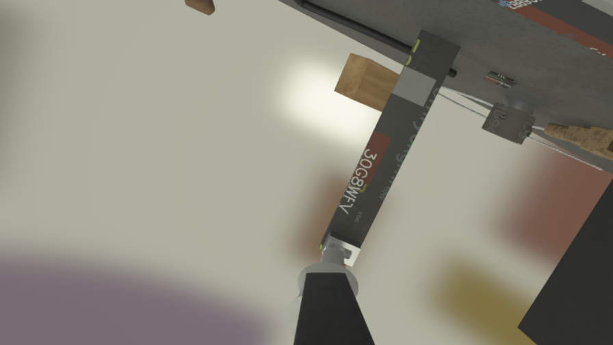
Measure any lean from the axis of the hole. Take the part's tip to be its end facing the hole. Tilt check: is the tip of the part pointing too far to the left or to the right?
right
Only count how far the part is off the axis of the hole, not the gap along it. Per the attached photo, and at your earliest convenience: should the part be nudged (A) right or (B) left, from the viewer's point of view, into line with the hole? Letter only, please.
A
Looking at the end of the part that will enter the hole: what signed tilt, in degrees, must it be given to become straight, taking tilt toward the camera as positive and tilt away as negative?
2°
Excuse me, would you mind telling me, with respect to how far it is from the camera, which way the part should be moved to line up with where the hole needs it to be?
Farther from the camera
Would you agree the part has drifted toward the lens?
Yes
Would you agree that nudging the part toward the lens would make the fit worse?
Yes
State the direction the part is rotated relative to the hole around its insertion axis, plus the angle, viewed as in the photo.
counterclockwise, 19°
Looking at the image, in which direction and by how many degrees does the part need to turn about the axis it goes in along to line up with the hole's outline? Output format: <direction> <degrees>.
clockwise 19
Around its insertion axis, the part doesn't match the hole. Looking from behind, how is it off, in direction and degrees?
Counter-clockwise by 19°
